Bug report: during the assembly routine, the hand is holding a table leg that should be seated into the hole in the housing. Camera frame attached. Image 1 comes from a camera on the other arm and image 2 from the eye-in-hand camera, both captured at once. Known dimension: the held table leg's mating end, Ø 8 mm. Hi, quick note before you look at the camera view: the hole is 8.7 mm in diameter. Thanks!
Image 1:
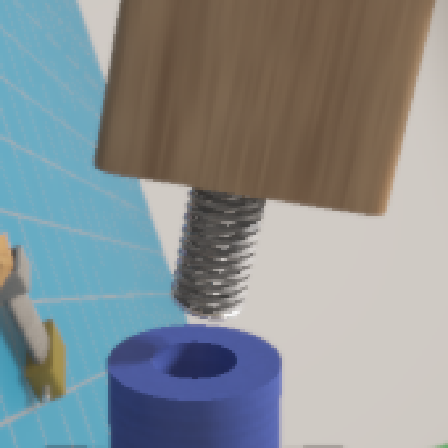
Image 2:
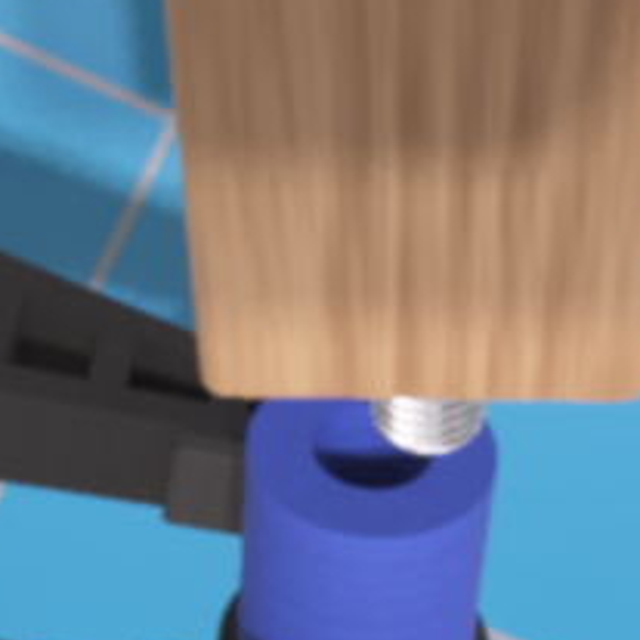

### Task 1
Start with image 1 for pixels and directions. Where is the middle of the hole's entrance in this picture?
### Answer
x=194, y=359

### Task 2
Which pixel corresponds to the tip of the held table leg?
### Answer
x=206, y=302

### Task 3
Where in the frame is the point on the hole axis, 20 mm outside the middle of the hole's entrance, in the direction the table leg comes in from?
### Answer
x=194, y=169

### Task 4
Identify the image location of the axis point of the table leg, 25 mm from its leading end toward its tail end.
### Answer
x=251, y=71

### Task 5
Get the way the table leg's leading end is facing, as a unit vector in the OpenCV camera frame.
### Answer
[-0.17, 0.91, 0.37]

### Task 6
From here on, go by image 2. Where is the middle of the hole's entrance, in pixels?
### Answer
x=372, y=446

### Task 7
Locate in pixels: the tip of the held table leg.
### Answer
x=429, y=410

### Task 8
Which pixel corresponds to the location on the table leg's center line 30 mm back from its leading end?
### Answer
x=427, y=84

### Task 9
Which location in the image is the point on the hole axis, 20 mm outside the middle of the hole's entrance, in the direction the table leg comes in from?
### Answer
x=394, y=216

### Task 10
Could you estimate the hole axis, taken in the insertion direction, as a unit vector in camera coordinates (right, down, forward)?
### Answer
[-0.08, 0.85, 0.52]

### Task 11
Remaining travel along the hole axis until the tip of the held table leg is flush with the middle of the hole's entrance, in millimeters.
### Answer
4.8 mm

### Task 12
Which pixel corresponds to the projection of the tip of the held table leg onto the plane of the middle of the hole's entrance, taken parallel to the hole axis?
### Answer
x=423, y=461

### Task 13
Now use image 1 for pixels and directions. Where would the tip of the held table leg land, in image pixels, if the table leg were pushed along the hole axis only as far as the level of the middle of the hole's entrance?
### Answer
x=206, y=344

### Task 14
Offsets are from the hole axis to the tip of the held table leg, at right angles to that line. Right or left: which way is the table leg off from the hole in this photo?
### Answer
It's off to the right.

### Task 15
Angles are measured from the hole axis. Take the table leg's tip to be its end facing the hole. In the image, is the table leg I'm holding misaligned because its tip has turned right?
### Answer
No

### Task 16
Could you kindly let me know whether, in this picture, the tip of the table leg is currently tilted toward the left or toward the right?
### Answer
The tip is tilted toward the left.

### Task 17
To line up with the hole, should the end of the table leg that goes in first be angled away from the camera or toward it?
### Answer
toward

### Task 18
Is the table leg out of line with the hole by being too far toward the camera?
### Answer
No
